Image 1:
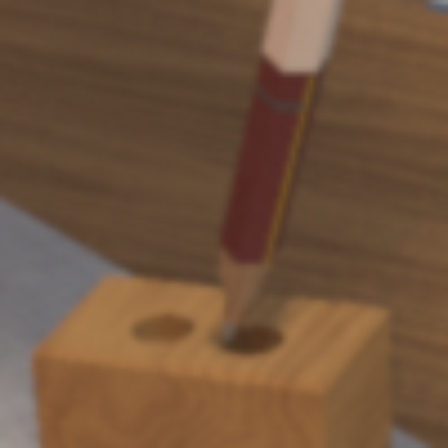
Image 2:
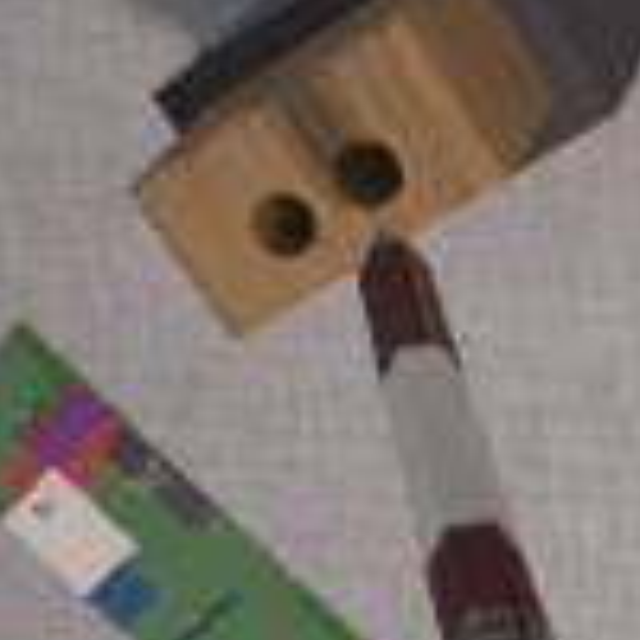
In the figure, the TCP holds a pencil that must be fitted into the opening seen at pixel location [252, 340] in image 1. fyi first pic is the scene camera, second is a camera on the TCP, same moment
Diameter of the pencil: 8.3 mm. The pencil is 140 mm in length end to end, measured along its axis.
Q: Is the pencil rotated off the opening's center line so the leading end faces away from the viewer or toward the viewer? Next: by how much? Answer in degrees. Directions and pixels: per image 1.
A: away, 16°
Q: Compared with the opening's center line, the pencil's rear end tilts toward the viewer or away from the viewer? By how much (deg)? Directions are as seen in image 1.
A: toward, 16°
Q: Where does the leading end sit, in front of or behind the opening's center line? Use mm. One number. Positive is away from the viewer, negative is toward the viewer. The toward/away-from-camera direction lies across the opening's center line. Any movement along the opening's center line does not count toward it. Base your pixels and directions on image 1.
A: -4.6
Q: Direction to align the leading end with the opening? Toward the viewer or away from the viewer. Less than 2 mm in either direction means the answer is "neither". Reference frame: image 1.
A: away
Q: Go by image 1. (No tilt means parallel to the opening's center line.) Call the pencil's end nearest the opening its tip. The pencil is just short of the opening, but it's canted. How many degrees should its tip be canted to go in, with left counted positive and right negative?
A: -13°
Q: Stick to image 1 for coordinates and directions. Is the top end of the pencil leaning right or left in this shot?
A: Right.
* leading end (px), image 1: [226, 339]
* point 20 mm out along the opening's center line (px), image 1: [245, 203]
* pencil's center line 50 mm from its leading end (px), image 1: [300, 34]
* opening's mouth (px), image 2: [368, 173]
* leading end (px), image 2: [380, 224]
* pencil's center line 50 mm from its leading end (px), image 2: [426, 392]
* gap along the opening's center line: 2.7 mm
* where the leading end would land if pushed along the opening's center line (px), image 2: [386, 215]
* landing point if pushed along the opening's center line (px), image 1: [227, 358]
